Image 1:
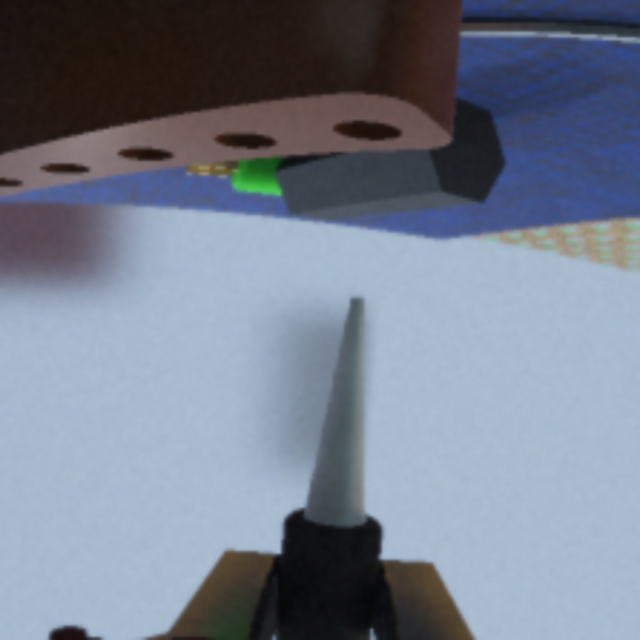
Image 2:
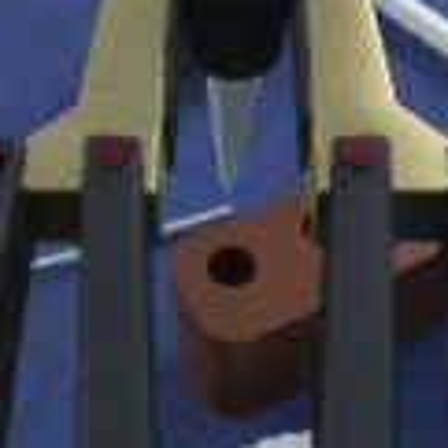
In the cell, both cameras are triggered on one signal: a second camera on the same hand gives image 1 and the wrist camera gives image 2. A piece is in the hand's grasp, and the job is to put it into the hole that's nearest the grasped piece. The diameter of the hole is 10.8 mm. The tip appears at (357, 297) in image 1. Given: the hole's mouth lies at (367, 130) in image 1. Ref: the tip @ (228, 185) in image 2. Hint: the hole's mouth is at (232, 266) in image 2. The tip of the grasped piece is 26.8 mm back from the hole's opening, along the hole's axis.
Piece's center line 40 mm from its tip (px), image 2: (235, 28)
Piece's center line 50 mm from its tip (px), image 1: (326, 603)
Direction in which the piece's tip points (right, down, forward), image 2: [-0.03, 0.77, 0.63]
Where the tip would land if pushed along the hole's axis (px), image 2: (228, 263)
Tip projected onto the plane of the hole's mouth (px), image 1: (371, 132)

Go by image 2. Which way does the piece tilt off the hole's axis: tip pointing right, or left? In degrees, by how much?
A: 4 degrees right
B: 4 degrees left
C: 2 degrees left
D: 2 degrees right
C

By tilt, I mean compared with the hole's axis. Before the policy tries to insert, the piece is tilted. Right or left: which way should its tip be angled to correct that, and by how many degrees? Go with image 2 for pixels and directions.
Right, 2 degrees
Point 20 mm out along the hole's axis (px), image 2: (231, 209)
